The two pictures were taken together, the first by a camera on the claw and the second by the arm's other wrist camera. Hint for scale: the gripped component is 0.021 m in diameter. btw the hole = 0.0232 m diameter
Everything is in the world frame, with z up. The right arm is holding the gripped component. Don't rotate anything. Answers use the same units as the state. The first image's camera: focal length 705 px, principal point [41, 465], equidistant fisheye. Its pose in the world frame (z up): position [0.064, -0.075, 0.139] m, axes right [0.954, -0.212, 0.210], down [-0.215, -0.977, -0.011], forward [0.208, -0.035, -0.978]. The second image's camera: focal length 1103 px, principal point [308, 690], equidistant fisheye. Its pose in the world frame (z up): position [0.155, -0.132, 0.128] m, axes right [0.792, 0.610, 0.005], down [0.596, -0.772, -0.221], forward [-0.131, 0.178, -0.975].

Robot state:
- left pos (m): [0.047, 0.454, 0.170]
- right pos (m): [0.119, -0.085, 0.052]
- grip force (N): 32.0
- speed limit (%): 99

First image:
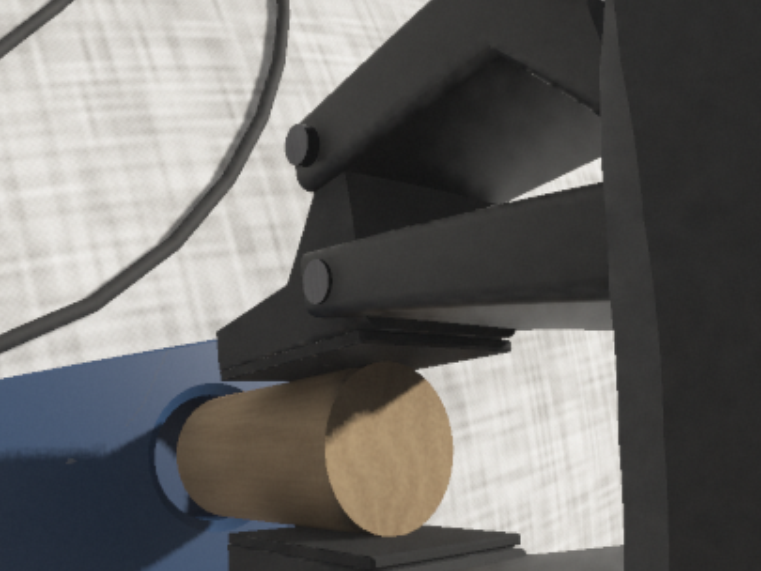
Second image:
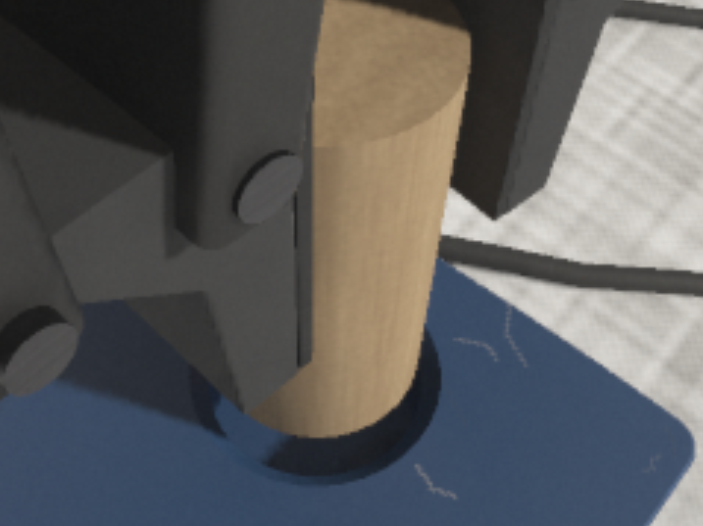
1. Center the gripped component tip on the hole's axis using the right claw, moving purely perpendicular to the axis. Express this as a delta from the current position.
[0.000, 0.000, 0.000]

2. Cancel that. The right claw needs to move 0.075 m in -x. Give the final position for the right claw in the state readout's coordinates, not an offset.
[0.044, -0.085, 0.052]
